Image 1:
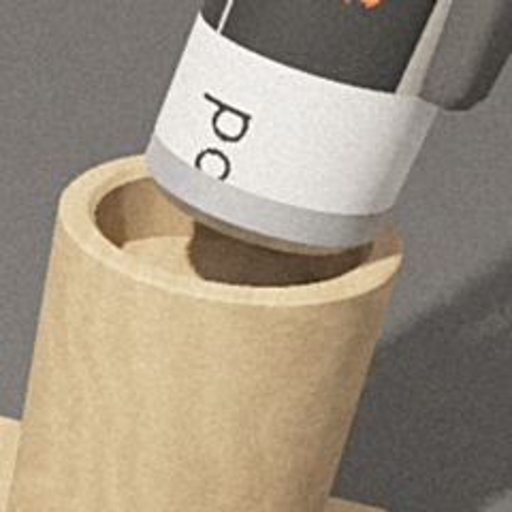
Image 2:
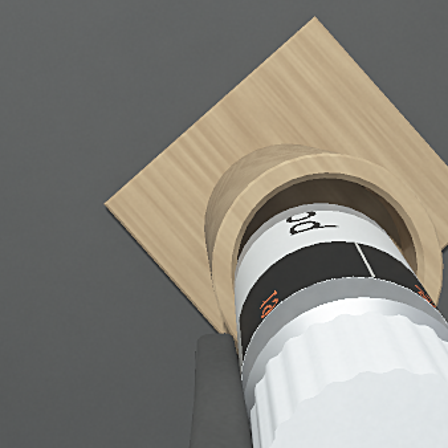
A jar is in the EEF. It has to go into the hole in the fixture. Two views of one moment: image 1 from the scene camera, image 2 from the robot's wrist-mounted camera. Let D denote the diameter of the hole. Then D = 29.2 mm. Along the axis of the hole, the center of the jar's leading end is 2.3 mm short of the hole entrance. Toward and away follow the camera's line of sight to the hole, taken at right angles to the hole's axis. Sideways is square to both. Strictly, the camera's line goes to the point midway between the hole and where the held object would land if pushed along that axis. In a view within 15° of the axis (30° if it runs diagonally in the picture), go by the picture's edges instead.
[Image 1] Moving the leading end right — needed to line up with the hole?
No
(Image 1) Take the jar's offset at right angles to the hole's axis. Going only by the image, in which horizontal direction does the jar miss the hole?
Rightward
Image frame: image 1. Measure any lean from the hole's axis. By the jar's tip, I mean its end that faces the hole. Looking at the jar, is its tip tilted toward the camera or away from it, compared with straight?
toward
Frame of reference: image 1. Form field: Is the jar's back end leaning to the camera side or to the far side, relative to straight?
The back end leans 6.6° to the far side.
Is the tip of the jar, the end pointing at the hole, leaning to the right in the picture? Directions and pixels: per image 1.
No
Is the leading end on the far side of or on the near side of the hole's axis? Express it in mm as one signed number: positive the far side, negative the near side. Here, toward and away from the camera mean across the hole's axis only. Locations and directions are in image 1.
-0.8
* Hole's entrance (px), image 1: (227,220)
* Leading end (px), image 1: (253,208)
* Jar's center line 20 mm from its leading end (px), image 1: (328,34)
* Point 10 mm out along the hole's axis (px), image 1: (247,138)
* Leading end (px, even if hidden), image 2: (317,279)
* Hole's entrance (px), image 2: (328,269)
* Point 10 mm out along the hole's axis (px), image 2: (340,282)
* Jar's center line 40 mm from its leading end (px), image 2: (367,427)
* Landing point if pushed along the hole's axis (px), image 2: (314,276)
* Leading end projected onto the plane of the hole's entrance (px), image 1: (248,227)
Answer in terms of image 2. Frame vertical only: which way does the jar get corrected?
Toward the top
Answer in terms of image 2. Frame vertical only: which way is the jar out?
Toward the bottom
